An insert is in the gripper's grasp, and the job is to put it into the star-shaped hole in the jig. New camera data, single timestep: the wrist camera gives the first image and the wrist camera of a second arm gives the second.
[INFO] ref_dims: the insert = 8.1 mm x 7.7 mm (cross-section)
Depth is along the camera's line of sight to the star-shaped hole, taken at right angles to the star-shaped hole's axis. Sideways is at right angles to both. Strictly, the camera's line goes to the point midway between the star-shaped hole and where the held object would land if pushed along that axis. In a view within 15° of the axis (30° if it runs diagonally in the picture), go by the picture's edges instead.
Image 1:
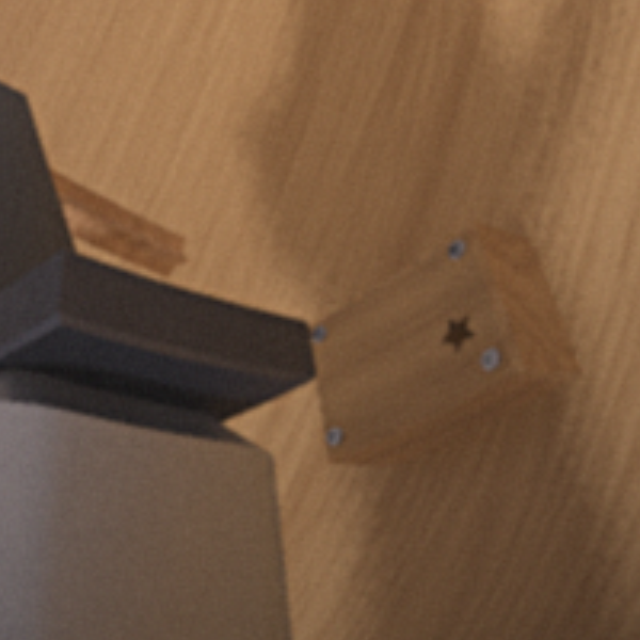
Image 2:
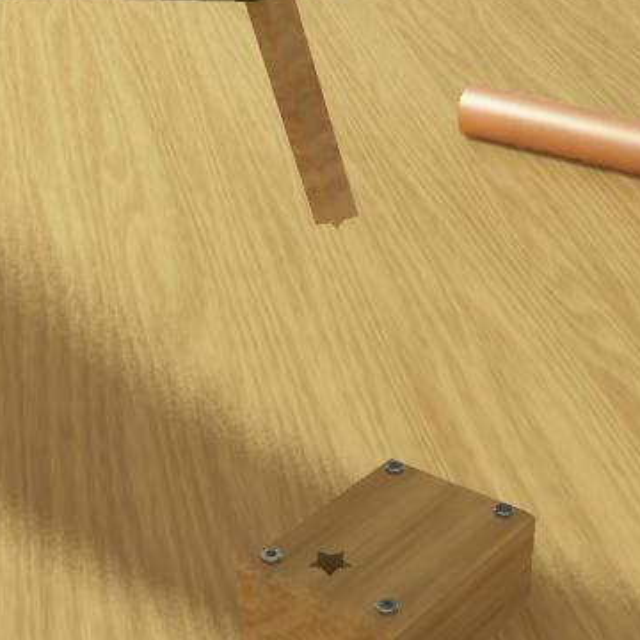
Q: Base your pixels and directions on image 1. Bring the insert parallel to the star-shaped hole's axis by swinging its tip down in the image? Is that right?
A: no
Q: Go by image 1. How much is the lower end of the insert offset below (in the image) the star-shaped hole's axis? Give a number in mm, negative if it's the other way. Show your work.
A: Tip at (172, 257), star-shaped hole at (457, 333)
Gap along the axis ≈ 77.9 mm
Pushed straight in, it lands at (452, 327)
Its miss has a component of 4.5 px up in the image
Scale that way ≈ 4.28 px/mm
Offset = 4.5 / 4.28 = 1.1 mm
So: -1.1
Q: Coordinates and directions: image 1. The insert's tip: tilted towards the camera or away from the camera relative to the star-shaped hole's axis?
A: away
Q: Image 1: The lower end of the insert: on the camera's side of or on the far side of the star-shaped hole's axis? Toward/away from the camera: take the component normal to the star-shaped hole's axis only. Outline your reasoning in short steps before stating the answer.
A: Image 1: tip at (172, 257), star-shaped hole at (457, 333)
Image 2: tip at (337, 216), star-shaped hole at (330, 562)
Let g be the gap along the axis, d the offset away from image 1's camera, and s the offset downward in image 1
s ≈ -1.1 mm
In image 1 it looks 49.9 mm out along the axis: 0.62 g + 0.79 d = 49.9
In image 2 it looks 2.3 mm across the axis (right is positive): 0.97 d - 0.25 s = 2.3
Solving: g = 77.8 mm, d = 2.1 mm
So: far side
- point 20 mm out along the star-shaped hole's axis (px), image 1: (400, 322)
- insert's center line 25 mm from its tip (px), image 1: (74, 210)
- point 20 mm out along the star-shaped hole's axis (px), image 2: (328, 483)
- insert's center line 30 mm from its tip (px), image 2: (289, 62)
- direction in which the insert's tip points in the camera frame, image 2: [0.17, 0.67, 0.73]
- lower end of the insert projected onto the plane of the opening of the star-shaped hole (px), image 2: (340, 563)
